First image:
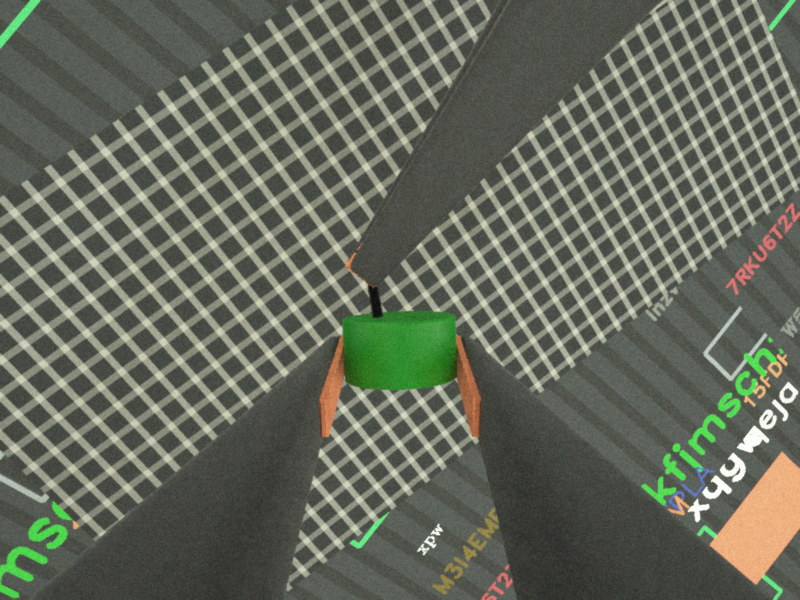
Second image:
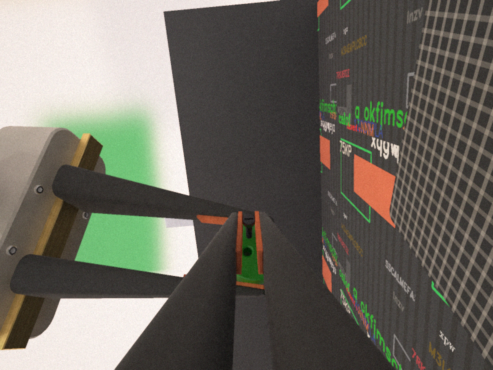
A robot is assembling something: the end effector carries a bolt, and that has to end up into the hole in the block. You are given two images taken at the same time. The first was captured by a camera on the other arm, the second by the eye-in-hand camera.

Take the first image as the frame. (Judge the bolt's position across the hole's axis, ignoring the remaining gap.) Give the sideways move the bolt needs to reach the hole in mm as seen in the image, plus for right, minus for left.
+7.3 mm
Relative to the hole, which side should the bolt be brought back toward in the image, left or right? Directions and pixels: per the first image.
Right
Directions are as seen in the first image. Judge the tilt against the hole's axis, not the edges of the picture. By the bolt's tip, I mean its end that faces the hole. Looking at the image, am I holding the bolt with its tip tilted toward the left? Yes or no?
No
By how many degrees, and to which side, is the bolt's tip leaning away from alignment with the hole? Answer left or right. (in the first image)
7 degrees, right
